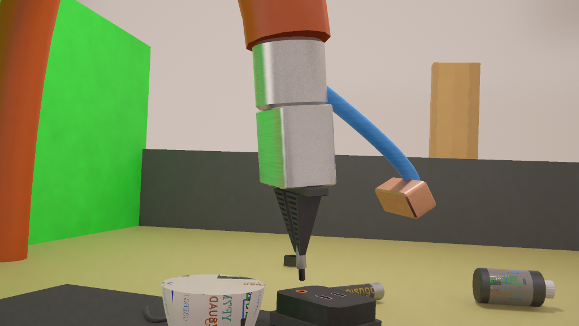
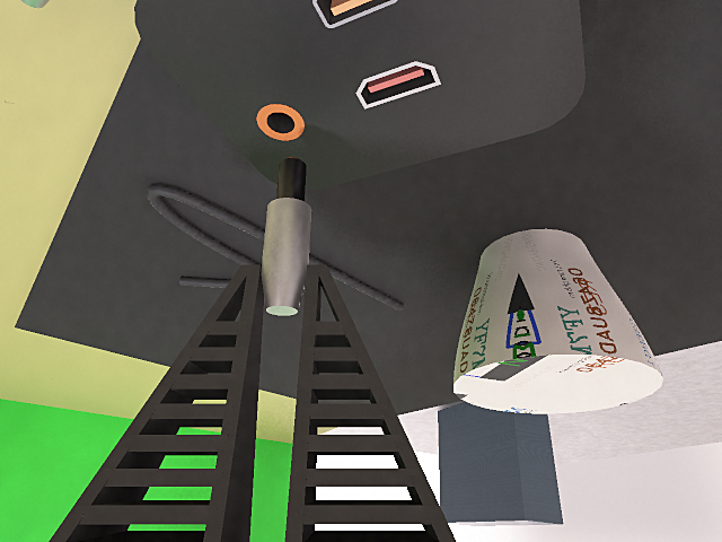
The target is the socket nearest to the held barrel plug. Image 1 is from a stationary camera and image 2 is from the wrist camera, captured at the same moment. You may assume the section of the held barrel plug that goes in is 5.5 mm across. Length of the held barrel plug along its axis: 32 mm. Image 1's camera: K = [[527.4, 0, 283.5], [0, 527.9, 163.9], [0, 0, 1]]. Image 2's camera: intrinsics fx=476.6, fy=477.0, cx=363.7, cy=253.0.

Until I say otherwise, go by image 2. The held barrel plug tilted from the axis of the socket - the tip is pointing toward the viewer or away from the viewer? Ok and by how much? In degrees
6 degrees toward
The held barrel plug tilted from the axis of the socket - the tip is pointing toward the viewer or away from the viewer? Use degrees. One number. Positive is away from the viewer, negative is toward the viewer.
-6
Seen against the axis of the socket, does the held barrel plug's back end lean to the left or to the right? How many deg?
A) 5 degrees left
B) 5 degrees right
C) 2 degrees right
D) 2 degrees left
B
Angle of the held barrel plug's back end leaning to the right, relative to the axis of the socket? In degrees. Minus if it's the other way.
5
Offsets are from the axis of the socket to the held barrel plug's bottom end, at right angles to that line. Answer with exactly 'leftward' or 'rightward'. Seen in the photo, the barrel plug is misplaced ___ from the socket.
rightward
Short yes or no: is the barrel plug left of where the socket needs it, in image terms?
No
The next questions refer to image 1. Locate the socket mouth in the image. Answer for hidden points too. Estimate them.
[301, 291]
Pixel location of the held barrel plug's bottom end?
[302, 280]
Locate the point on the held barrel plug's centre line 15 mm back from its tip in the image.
[301, 263]
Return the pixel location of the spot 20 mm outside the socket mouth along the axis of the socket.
[302, 268]
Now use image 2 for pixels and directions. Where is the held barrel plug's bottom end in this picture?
[293, 162]
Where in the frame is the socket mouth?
[280, 122]
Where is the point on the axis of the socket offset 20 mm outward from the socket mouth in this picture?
[265, 195]
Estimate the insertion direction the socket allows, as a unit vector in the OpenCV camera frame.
[0.06, -0.85, 0.53]
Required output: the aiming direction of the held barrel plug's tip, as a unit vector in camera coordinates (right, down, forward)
[0.00, -0.90, 0.43]
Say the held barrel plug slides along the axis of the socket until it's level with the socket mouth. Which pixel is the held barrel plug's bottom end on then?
[299, 128]
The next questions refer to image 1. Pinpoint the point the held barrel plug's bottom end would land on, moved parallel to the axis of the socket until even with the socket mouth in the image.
[301, 292]
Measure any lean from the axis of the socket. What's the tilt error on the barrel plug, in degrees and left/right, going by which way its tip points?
5° right
